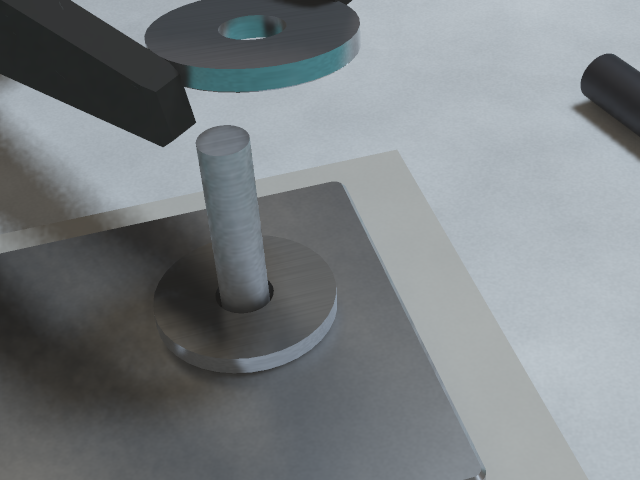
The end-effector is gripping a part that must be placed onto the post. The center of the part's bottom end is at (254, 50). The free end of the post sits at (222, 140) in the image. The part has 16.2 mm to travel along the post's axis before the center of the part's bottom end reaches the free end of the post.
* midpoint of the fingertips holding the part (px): (262, 41)
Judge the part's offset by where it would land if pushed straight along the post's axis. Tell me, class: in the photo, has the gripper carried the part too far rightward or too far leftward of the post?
It has carried it too far rightward.
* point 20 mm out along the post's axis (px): (208, 40)
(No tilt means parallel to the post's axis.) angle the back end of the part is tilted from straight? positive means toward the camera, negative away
-9°
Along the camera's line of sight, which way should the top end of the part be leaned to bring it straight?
Toward the camera
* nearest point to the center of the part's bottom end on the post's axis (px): (211, 60)
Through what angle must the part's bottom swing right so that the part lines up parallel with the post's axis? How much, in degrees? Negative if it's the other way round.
+2
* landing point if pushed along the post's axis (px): (263, 130)
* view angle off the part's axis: 69°
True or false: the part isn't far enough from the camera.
False
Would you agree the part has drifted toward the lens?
No
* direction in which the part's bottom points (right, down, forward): [0.06, 0.86, 0.51]
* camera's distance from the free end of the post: 20.6 cm
